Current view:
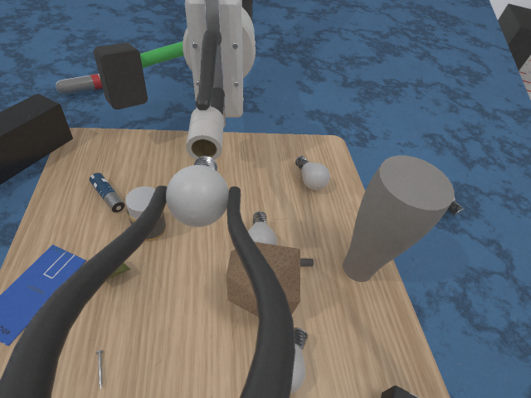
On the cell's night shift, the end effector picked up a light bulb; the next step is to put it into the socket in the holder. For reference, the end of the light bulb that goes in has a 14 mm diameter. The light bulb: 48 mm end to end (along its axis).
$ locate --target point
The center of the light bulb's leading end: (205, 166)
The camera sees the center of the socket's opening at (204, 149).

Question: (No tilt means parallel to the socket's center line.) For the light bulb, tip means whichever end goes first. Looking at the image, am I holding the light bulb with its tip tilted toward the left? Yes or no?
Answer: No
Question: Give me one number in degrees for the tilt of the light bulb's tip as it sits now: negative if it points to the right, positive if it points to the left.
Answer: -4°
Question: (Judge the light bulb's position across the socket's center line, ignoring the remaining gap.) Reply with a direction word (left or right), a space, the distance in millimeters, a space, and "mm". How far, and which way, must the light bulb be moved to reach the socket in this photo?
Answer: left 2.1 mm
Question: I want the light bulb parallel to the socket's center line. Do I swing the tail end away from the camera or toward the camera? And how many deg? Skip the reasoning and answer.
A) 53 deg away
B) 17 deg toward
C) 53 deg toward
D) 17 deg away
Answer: D
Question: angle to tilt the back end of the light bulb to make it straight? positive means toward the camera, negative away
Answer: -17°
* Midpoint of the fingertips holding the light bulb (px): (199, 191)
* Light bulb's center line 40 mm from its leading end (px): (195, 204)
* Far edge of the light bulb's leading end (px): (204, 175)
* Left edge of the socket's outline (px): (191, 147)
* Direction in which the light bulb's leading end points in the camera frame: [-0.02, -0.56, 0.83]
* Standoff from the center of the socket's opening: 13.8 mm
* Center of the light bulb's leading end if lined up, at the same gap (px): (202, 165)
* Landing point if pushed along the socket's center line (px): (207, 149)
